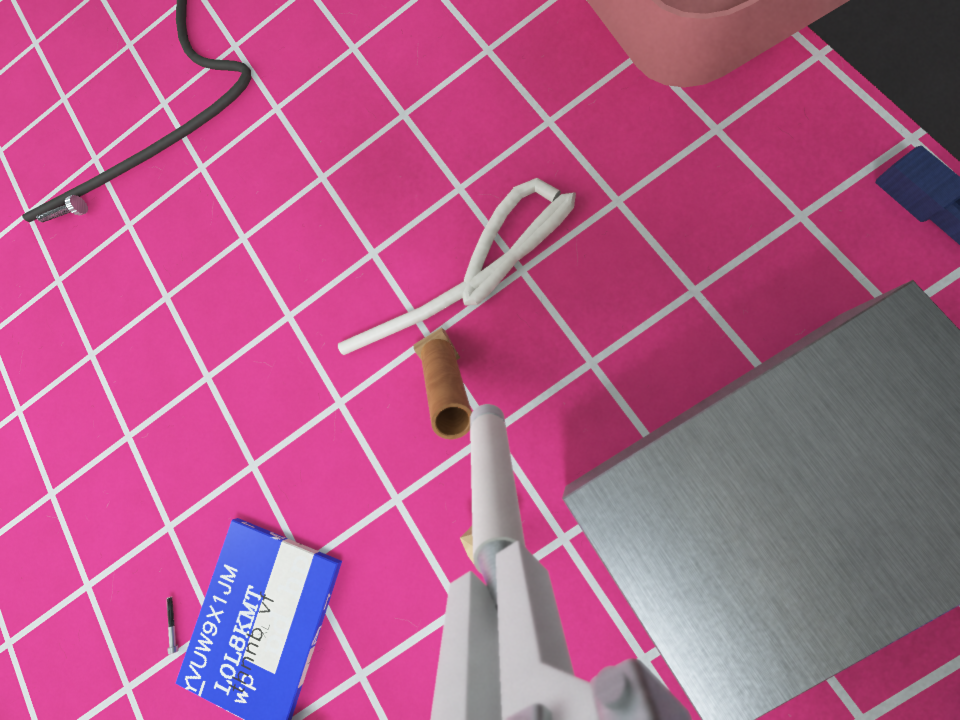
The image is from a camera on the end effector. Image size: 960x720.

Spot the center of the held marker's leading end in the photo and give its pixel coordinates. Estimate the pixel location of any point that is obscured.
[487, 418]
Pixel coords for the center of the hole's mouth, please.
[452, 421]
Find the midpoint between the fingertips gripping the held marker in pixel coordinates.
[498, 578]
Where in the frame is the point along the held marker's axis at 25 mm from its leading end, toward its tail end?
[490, 455]
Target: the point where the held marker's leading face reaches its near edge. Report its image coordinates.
[484, 405]
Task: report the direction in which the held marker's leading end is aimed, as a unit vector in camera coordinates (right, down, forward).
[-0.03, -0.36, 0.93]
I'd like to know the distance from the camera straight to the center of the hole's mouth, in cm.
19.3 cm
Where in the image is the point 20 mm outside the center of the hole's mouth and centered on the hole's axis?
[459, 452]
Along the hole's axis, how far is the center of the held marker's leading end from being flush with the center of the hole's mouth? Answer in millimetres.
12 mm
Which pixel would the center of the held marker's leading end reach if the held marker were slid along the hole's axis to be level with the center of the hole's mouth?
[481, 401]
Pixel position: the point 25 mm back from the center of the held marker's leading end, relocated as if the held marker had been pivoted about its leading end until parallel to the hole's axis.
[501, 460]
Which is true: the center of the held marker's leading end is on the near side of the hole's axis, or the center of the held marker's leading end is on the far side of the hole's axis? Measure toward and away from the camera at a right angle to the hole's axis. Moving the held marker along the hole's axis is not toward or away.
Near side
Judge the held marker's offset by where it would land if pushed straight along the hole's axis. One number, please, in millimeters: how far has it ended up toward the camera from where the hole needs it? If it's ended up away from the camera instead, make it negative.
+5 mm
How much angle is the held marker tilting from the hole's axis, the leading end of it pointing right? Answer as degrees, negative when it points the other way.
+7
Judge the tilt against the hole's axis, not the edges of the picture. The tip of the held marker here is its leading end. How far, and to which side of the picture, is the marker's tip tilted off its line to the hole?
7° to the right
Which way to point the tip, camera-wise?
Toward the camera.
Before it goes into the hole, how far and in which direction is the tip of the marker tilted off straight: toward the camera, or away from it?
7° away from the camera
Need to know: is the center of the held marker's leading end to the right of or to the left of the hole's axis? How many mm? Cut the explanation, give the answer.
13 mm right
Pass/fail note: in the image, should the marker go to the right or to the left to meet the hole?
To the left
